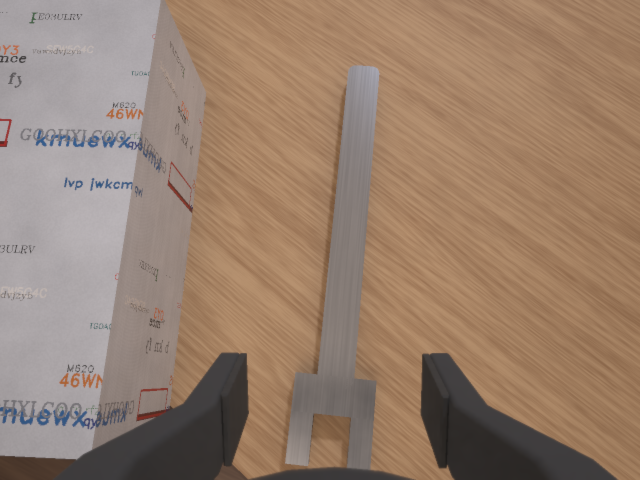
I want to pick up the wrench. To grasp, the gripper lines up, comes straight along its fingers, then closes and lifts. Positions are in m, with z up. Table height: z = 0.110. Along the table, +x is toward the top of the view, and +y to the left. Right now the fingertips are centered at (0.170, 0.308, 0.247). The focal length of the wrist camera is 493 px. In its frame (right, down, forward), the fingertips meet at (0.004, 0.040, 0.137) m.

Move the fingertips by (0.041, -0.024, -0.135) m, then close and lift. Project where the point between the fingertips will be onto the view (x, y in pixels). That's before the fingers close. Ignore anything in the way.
(375, 305)

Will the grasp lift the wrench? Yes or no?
No

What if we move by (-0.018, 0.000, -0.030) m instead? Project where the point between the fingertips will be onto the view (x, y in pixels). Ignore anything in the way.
(333, 440)

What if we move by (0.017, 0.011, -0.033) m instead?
(301, 333)

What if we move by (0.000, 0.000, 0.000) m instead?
(334, 385)

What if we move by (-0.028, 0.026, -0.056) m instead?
(265, 459)

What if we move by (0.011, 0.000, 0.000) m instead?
(333, 341)

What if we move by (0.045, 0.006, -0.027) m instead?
(317, 250)

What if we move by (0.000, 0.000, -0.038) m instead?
(334, 382)
